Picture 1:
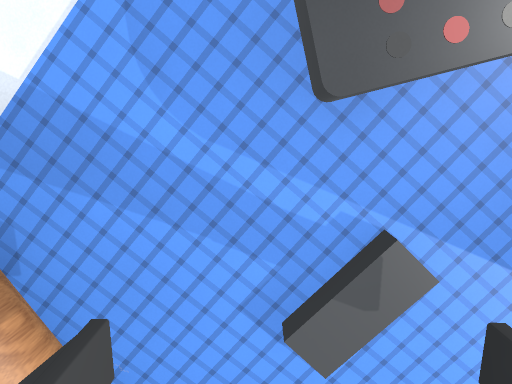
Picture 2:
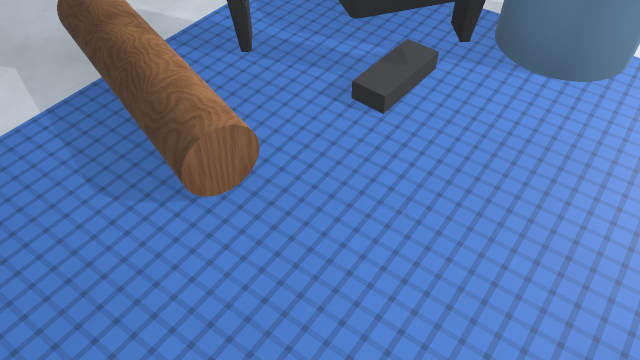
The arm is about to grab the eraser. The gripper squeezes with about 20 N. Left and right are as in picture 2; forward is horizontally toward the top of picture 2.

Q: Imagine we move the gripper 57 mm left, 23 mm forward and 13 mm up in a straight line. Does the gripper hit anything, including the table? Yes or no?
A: No
